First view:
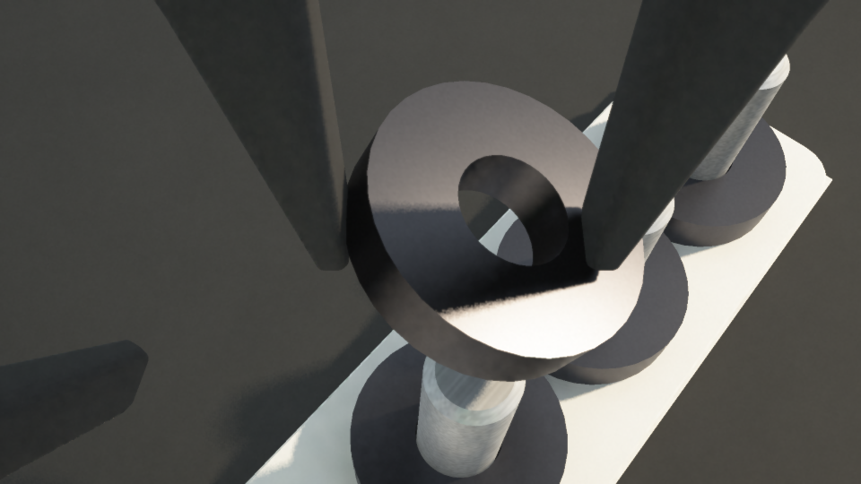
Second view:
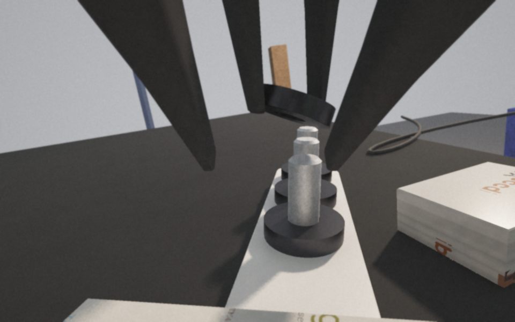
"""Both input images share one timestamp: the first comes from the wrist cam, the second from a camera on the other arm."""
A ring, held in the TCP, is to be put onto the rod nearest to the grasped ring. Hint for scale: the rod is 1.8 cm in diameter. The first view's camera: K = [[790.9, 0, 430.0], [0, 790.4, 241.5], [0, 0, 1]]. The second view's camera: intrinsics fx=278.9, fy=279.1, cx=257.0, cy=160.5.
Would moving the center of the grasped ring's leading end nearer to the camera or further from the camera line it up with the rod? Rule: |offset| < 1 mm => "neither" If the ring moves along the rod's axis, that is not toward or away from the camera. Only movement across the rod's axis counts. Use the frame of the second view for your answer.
nearer
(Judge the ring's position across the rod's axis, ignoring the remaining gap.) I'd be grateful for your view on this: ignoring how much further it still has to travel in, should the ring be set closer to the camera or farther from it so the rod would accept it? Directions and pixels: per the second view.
closer
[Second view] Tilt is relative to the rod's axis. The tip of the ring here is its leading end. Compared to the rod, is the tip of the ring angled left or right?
Left.
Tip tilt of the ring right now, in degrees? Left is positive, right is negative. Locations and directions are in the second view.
+17°
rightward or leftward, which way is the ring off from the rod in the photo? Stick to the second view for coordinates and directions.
leftward
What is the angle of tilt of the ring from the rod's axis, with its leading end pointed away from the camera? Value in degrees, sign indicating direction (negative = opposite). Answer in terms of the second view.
-14
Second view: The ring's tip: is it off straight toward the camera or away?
Toward, by 14°.
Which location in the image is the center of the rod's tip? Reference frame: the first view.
(475, 371)
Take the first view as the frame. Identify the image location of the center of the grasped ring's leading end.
(481, 241)
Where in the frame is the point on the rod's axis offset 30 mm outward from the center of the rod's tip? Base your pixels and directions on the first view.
(495, 293)
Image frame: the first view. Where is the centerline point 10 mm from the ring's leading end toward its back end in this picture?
(512, 210)
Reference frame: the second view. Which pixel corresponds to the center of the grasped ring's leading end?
(289, 116)
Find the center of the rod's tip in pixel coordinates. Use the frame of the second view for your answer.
(304, 157)
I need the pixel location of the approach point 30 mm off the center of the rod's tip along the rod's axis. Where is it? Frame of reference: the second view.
(306, 100)
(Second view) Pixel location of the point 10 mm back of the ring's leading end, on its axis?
(295, 99)
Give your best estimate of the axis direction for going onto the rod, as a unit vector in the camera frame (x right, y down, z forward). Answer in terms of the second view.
[0.02, 0.96, 0.27]
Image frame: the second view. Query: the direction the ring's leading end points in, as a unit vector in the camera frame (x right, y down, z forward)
[-0.30, 0.95, 0.08]
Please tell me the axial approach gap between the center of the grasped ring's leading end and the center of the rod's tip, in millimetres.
21
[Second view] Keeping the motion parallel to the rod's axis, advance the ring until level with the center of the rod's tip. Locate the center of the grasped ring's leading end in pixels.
(289, 152)
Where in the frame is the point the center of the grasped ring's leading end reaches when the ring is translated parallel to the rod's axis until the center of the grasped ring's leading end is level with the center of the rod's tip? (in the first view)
(470, 298)
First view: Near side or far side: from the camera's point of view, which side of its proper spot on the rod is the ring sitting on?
Far side
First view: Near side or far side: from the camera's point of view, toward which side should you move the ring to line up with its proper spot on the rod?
Near side
